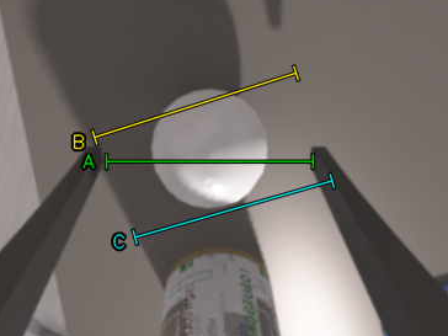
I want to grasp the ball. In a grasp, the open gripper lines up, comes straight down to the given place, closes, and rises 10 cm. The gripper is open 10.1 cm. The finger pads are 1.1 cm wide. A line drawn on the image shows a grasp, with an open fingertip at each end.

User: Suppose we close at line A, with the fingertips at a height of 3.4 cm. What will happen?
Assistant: It's held firmly, and lifts cleanly.
